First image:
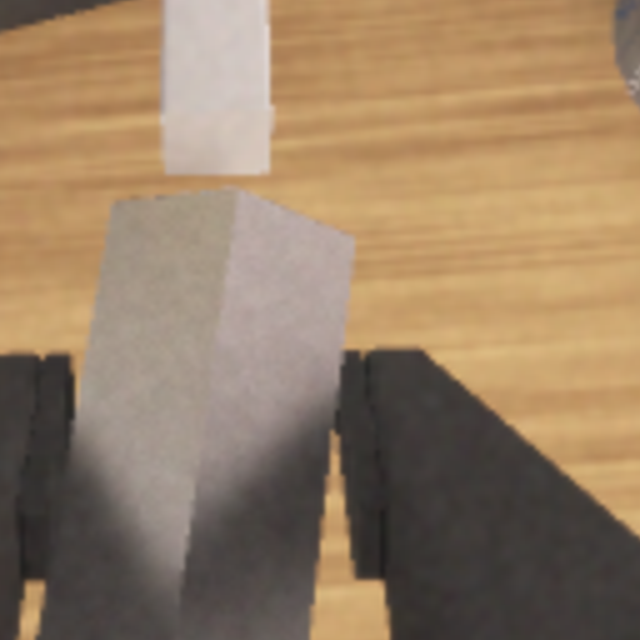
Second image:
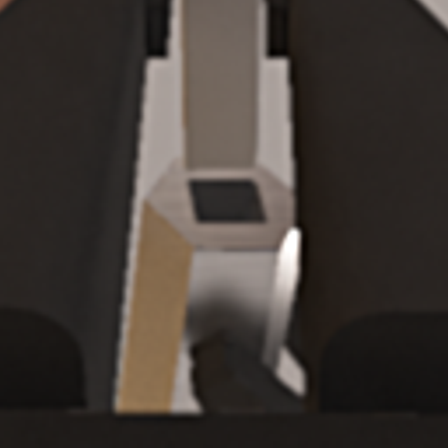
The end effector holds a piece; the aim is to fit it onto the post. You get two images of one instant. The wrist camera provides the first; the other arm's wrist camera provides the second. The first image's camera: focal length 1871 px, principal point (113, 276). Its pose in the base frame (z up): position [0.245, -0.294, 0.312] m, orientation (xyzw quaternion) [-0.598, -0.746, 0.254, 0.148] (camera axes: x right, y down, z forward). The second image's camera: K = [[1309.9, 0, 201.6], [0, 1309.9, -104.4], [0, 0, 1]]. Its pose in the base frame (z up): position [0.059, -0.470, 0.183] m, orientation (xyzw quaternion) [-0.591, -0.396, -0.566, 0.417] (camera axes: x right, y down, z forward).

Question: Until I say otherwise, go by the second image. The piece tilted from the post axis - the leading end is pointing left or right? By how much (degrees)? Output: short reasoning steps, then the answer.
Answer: Leading end at (226, 200)
30 mm back along its center line: (201, 369)
If it were straight, that would be at (226, 346)
The difference has a component of 24.9 px left
At about 6.84 px/mm, that's 24.9 / 6.84 = 3.6 mm
Its rear end leans asin(3.6 / 30) = 7° that way, so its leading end points right
=> 7 deg right
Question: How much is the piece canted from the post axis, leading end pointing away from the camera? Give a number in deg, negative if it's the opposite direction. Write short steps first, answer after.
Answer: Leading end at (226, 200)
30 mm back along its center line: (201, 369)
If it were straight, that would be at (226, 346)
The difference has a component of 25.8 px towards the camera
At about 5.71 px/mm, that's 25.8 / 5.71 = 4.5 mm
Its rear end leans asin(4.5 / 30) = 9° that way, so its leading end points away from the camera
=> 9
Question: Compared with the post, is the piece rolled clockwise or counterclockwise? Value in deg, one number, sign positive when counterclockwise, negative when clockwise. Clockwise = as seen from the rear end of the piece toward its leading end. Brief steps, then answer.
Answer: Across its leading end, its midline runs from (147, 199) to (304, 201)
Matched to the post, that would run from (147, 195) to (305, 206)
So it's rolled about 5° clockwise
=> -5
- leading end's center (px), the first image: (228, 246)
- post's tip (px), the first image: (216, 143)
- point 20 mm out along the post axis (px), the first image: (219, 341)
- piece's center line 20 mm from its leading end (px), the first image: (196, 471)
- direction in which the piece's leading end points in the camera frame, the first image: [0.15, -0.90, 0.40]
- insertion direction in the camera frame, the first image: [0.02, -0.85, 0.53]
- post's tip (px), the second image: (219, 143)
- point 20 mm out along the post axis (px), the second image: (220, 250)
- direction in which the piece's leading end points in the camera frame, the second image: [0.12, -0.91, -0.40]
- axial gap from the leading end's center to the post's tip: 11.3 mm
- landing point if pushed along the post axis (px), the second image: (226, 138)
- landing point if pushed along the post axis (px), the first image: (227, 136)
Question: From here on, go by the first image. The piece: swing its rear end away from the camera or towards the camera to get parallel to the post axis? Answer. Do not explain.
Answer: towards
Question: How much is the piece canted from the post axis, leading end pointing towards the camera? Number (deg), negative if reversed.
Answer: 8
